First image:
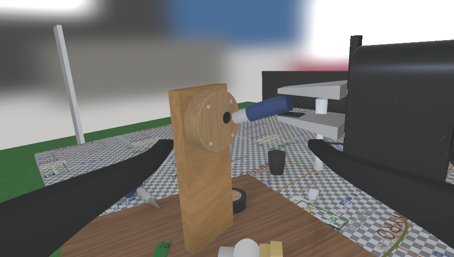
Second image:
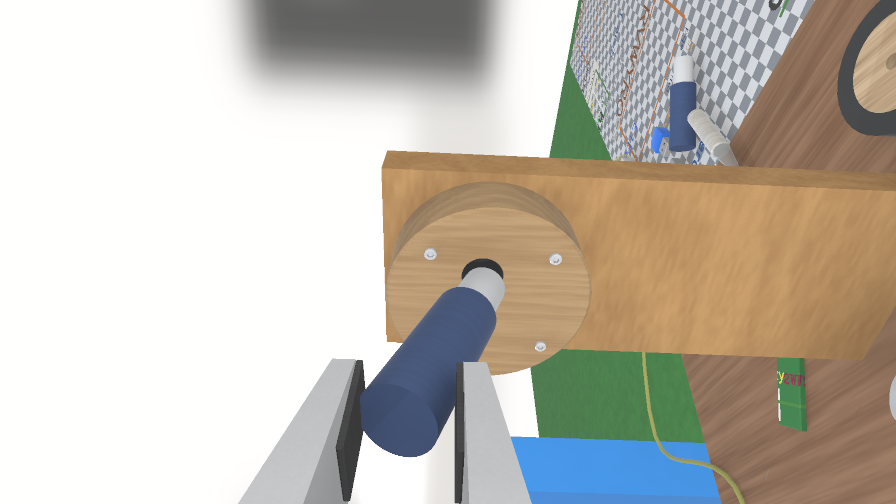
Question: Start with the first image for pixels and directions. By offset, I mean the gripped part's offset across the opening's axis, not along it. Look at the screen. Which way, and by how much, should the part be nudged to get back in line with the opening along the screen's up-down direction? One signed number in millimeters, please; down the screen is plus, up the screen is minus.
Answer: +0.7 mm
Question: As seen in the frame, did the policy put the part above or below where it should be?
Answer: Above
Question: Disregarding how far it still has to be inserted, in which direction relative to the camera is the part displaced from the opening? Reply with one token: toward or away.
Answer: away
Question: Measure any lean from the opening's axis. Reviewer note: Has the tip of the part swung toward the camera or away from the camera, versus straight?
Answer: The tip has swung 2° toward the camera.
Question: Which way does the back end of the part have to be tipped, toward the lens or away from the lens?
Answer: Toward the lens
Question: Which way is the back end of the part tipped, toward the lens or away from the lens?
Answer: Away from the lens
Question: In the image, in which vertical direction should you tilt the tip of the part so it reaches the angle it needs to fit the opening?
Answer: Up
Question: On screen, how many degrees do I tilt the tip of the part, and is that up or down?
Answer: 20°, up
